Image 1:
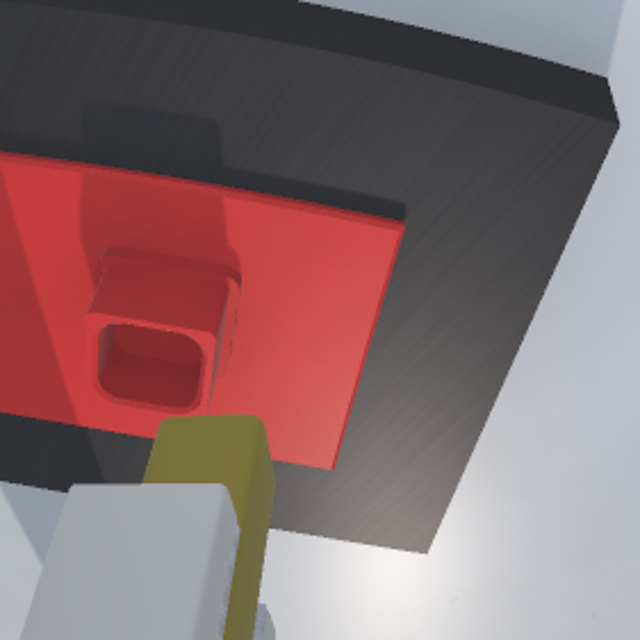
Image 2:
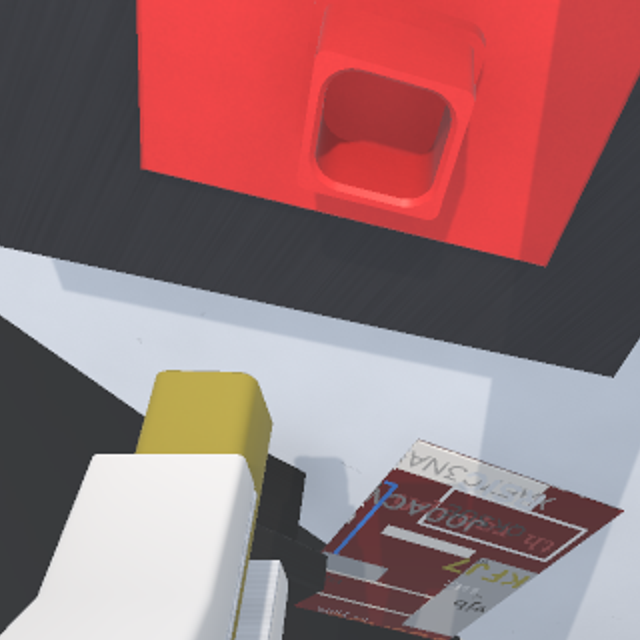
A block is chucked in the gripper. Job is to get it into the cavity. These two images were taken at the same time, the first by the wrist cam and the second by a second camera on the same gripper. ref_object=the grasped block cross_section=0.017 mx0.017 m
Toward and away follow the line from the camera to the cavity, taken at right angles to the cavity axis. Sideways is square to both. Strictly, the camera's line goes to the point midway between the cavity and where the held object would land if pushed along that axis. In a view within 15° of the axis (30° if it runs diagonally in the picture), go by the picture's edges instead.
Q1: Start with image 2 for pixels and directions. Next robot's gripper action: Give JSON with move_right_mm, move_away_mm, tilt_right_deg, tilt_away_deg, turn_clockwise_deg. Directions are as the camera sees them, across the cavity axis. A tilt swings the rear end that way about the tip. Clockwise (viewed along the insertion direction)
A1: {"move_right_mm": 20.2, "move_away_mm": -28.2, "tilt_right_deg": 0, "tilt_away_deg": -6, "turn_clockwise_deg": 16}
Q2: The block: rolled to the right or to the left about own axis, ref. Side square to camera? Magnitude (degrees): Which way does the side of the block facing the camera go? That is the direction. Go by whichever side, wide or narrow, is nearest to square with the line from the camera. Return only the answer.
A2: 21 deg left
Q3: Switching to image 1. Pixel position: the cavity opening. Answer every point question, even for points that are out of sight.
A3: [147, 370]
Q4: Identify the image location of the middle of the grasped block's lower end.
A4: [218, 453]
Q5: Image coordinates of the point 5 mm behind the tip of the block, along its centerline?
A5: [213, 475]
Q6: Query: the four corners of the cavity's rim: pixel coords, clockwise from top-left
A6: [96, 322], [203, 340], [195, 415], [96, 397]
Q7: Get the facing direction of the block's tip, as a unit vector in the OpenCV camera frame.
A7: [-0.03, -0.73, 0.68]
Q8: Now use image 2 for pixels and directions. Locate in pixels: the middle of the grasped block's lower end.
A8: [217, 399]
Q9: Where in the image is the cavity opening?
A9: [381, 143]
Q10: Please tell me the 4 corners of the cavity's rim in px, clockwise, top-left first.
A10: [329, 66], [459, 103], [426, 208], [310, 179]
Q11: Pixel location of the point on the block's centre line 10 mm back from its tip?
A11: [206, 448]
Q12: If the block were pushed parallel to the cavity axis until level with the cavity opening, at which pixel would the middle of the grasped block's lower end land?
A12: [254, 238]
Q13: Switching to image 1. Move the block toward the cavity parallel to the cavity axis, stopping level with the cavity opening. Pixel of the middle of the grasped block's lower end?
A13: [257, 285]
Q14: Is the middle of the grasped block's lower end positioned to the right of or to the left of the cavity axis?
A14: Right
